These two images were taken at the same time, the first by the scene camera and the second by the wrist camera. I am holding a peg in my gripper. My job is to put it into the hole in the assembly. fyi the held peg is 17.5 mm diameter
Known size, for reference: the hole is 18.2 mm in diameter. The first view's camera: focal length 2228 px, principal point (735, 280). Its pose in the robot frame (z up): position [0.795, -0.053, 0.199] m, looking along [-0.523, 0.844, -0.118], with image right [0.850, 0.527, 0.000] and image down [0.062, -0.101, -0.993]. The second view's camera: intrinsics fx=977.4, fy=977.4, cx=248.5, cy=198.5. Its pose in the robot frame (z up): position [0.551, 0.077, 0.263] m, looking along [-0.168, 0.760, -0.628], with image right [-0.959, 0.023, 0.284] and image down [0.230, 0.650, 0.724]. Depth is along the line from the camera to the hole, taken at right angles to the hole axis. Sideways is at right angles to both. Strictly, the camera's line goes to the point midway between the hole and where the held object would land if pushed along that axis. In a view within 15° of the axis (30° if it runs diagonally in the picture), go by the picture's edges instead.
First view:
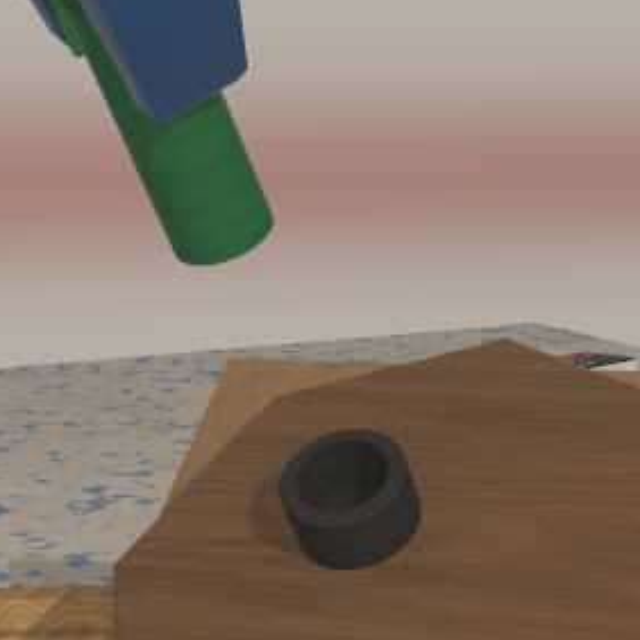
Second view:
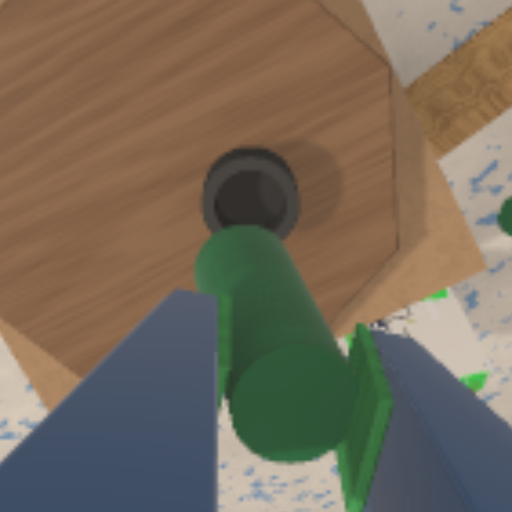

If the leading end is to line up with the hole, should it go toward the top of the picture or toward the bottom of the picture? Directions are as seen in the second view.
down
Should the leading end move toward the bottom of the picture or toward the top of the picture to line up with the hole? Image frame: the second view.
down
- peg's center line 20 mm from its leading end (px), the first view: (181, 136)
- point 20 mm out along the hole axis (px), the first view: (316, 405)
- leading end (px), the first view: (223, 234)
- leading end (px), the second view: (242, 270)
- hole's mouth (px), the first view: (342, 475)
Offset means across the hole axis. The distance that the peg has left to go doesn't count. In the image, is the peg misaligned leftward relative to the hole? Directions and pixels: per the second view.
Yes
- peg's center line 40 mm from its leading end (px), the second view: (283, 373)
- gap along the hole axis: 70 mm
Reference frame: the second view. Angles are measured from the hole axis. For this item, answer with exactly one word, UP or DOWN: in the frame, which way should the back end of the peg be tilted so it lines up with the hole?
UP
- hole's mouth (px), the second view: (250, 205)
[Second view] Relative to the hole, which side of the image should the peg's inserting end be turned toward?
Right
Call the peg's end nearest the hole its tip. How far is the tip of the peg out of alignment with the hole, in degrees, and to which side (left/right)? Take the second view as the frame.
8 degrees, left
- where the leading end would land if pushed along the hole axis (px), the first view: (326, 502)
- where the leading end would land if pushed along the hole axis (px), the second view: (242, 179)
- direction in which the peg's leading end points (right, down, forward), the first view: [0.21, 0.78, 0.59]
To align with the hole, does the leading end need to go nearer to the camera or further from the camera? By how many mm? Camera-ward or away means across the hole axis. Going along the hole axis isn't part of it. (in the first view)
further, 5 mm
